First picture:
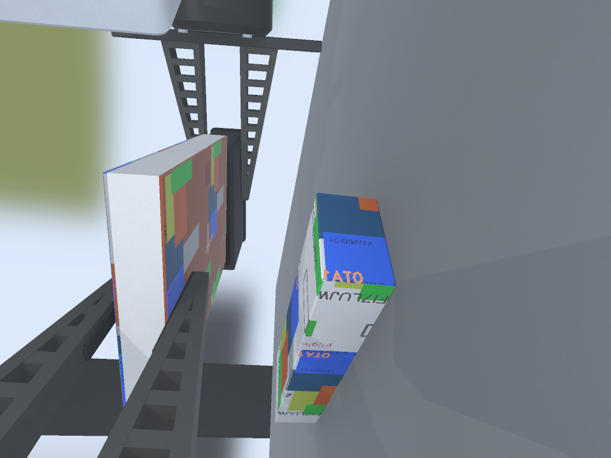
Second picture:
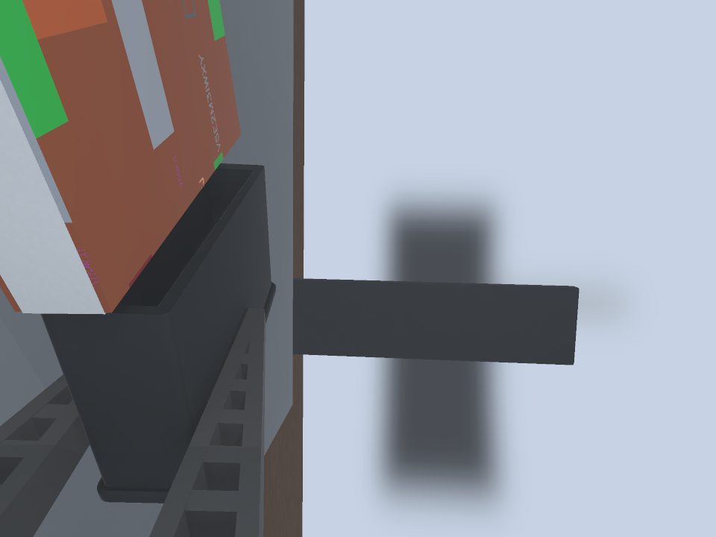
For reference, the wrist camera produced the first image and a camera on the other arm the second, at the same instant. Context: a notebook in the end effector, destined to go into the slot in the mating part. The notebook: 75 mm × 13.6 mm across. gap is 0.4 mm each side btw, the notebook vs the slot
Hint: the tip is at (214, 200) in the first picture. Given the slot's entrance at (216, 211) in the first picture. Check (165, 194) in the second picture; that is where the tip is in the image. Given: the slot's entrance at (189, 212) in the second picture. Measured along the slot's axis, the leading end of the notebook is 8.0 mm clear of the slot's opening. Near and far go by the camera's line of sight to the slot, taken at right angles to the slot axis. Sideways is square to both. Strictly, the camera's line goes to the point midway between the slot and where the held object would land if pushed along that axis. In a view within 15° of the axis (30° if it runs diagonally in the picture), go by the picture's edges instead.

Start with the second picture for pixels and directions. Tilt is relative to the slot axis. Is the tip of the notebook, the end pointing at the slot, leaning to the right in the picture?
Yes
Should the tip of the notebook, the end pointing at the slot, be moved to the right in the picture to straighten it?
No
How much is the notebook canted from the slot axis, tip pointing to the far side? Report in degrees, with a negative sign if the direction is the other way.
4
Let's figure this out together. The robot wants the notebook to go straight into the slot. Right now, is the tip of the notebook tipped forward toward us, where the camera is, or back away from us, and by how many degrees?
Back away from us, 4 degrees.
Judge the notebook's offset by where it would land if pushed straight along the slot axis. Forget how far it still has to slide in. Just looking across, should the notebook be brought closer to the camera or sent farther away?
farther away
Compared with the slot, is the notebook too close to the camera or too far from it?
Too close
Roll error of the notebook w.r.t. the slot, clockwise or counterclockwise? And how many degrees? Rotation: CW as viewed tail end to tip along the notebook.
clockwise, 1 deg
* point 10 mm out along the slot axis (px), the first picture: (213, 217)
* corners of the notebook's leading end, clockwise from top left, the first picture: (202, 133), (227, 135), (225, 260), (203, 259)
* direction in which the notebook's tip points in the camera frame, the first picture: [-0.09, -0.31, 0.95]
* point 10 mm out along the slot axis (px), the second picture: (183, 171)
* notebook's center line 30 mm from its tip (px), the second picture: (120, 34)
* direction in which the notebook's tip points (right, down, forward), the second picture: [0.00, 0.82, 0.58]
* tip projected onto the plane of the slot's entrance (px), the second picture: (172, 229)
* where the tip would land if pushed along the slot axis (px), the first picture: (217, 196)
